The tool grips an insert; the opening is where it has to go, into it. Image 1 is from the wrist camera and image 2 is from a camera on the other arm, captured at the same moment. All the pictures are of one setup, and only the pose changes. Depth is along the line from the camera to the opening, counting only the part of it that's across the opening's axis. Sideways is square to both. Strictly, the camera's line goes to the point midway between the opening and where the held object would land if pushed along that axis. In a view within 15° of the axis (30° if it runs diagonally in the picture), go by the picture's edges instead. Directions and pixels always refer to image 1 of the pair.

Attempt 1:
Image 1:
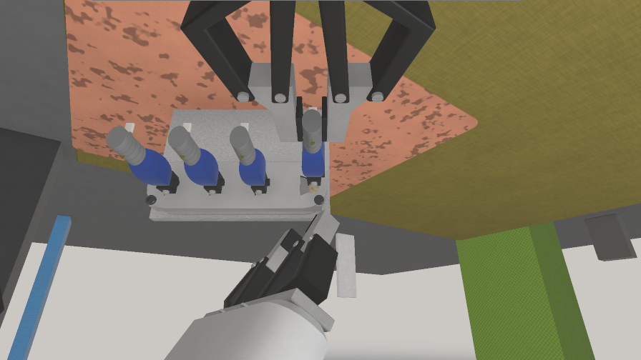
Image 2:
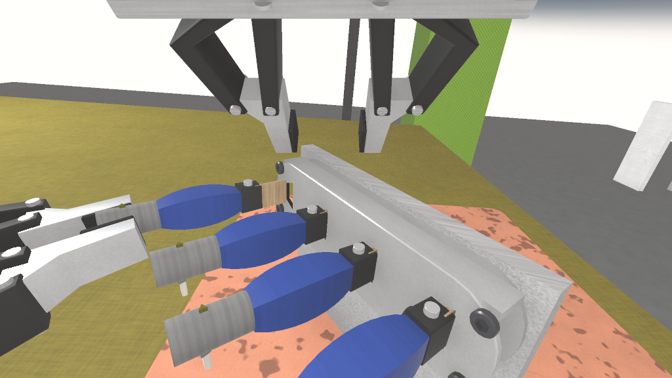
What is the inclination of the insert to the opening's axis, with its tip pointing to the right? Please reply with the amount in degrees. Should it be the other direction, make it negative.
0
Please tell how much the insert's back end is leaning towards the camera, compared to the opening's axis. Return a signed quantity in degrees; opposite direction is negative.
0
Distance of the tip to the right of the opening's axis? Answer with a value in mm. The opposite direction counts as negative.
6.2
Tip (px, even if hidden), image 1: [314, 185]
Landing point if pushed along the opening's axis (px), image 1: [314, 185]

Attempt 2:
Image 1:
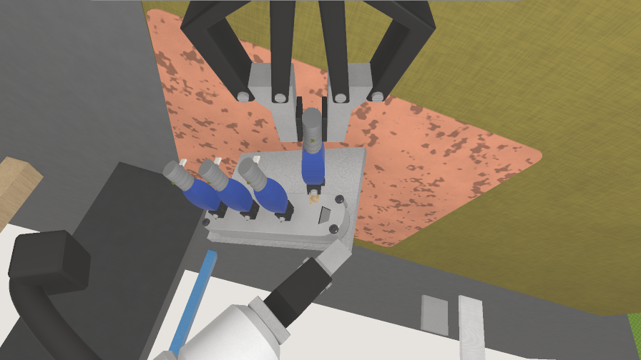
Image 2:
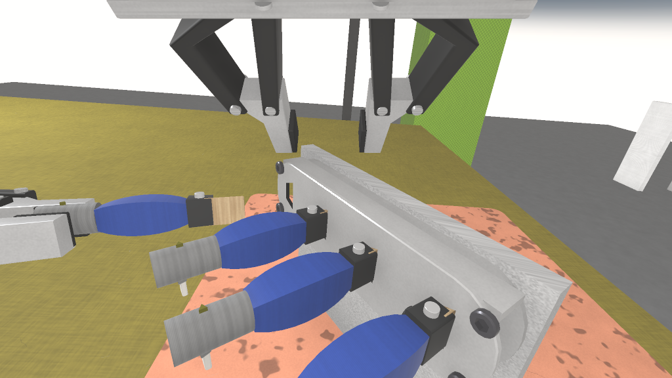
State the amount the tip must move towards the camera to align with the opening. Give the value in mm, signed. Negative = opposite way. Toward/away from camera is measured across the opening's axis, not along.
1.8
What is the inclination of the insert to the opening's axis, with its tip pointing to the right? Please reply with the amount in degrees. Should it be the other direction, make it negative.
-14
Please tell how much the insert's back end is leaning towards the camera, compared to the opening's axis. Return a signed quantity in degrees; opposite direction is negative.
13
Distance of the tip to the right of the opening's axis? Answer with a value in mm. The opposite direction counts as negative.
1.3
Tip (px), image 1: [314, 196]
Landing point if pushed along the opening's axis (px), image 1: [325, 212]

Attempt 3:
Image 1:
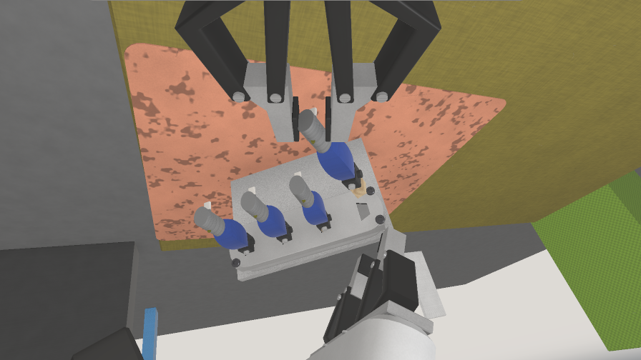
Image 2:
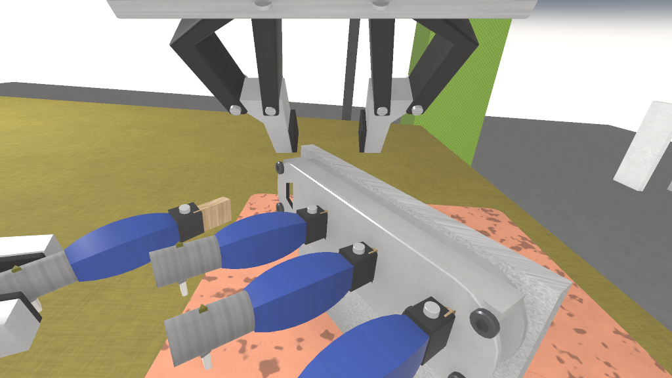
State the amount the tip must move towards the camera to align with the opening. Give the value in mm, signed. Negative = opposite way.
1.8
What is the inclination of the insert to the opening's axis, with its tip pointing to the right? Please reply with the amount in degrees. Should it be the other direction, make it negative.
11
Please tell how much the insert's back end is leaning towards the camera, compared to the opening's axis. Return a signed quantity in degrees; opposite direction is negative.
-4
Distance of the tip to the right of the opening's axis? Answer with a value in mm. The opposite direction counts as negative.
3.8
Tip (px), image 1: [361, 189]
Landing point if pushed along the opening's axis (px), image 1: [367, 206]

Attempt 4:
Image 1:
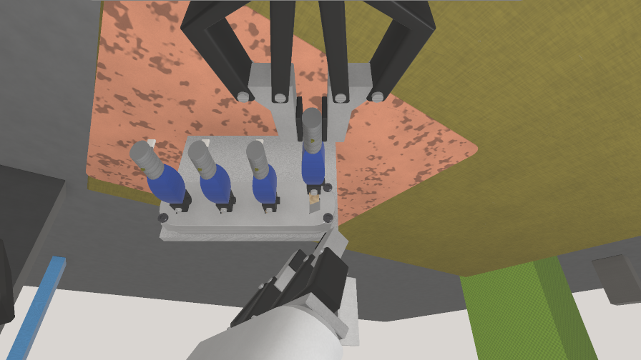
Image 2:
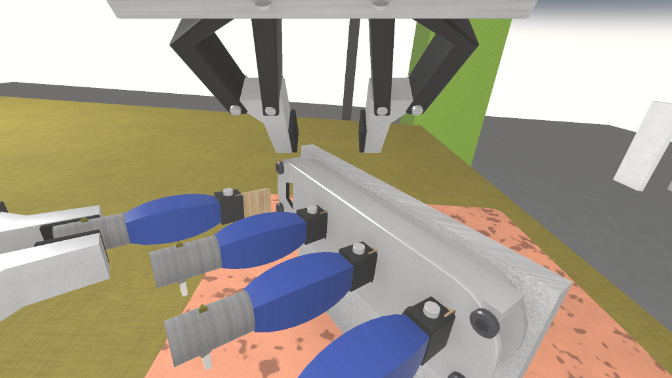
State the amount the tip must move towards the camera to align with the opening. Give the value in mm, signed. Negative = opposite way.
0.0
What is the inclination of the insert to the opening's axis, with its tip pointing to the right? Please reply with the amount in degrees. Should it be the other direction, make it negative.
0
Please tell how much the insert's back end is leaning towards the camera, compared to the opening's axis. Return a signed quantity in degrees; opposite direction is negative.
0
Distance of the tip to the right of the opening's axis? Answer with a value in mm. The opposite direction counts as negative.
0.0
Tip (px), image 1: [314, 196]
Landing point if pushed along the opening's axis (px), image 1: [314, 204]

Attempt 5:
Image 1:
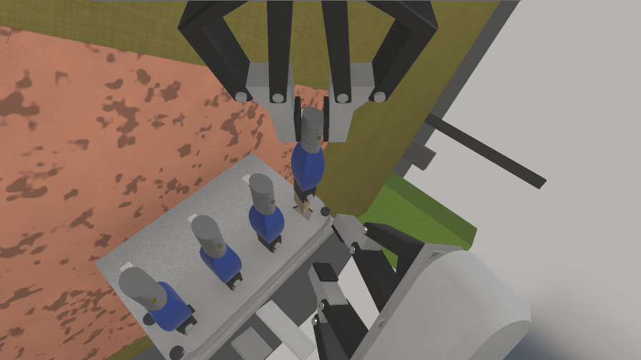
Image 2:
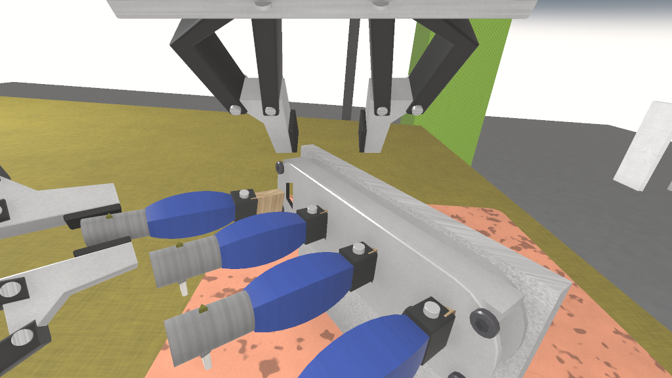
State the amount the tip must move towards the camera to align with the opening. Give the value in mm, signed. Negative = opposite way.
1.3
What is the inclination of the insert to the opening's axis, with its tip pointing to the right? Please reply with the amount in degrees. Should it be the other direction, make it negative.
-3
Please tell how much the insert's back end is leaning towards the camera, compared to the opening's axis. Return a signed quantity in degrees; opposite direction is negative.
-2
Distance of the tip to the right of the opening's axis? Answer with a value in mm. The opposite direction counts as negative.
-1.4
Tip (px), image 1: [302, 205]
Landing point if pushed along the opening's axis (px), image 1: [302, 209]
